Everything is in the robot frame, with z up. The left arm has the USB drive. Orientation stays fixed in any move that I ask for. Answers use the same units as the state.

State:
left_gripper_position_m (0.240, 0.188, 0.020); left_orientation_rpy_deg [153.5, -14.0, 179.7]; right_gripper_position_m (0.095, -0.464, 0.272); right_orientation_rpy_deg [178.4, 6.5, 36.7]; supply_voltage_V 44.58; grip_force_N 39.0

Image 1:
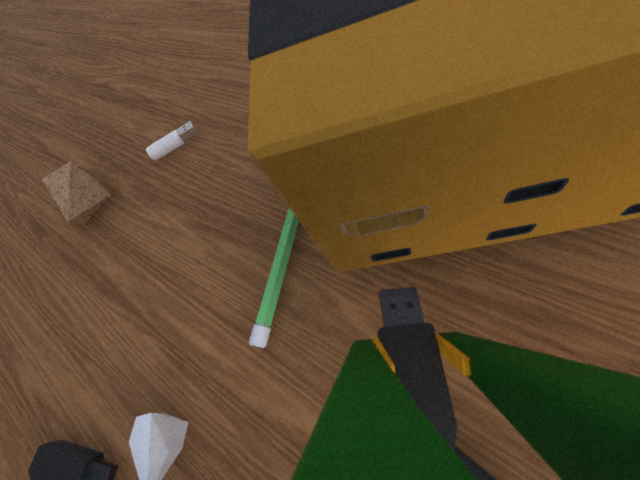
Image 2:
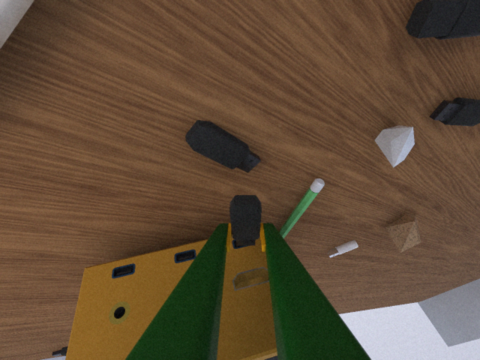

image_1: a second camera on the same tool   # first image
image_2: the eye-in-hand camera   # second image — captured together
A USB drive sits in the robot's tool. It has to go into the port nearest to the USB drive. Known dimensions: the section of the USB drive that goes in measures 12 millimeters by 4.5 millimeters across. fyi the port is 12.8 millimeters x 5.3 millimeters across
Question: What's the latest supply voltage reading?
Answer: 44.58 V
